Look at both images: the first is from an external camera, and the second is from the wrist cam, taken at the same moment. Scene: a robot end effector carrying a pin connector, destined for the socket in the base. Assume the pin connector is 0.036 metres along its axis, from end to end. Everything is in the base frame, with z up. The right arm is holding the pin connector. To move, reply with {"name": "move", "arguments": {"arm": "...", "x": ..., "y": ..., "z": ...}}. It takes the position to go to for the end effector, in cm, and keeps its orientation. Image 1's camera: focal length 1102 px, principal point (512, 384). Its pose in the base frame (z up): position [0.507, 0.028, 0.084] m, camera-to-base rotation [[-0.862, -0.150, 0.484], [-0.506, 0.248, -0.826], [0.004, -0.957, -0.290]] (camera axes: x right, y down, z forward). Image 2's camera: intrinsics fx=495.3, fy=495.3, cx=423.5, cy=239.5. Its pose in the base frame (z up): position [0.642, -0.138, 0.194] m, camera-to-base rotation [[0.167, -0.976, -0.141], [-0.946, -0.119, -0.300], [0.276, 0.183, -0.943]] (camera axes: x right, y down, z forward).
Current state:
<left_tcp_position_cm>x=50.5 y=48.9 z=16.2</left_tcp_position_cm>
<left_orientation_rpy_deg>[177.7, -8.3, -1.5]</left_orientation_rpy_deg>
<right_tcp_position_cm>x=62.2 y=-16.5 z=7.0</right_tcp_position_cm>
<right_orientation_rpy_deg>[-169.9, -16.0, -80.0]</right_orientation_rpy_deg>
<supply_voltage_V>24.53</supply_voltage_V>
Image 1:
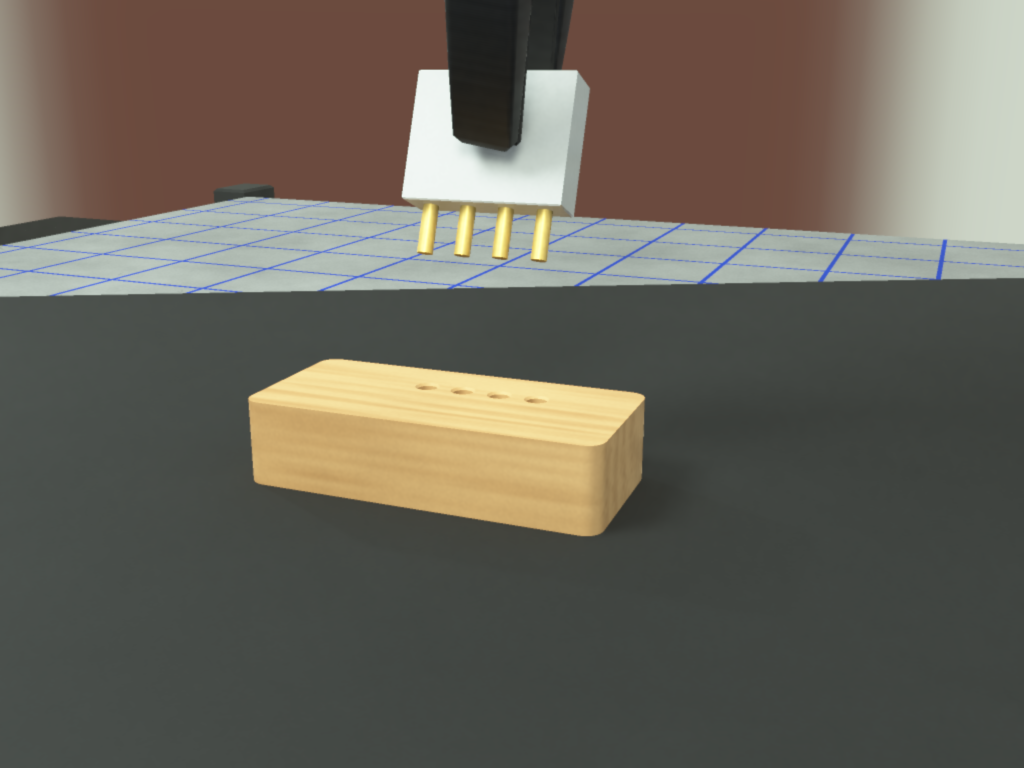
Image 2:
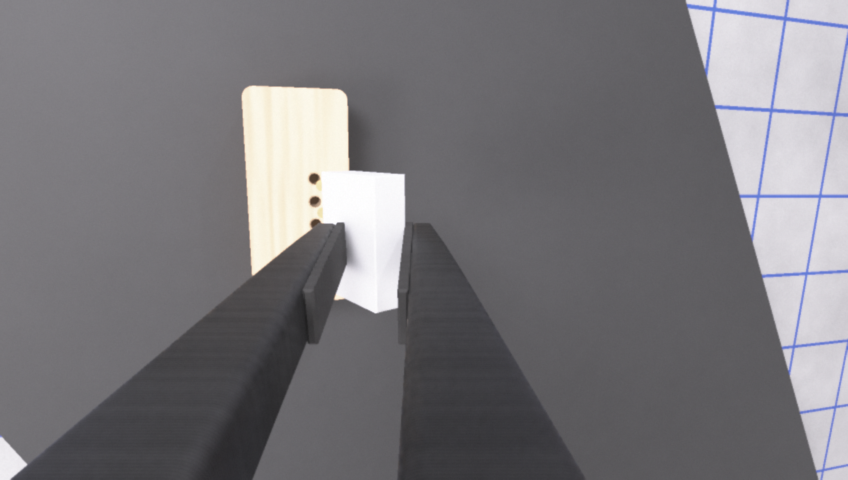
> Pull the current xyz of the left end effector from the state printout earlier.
x=50.5 y=48.9 z=16.2
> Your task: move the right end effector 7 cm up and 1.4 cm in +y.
{"name": "move", "arguments": {"arm": "right", "x": 62.2, "y": -15.1, "z": 14.0}}
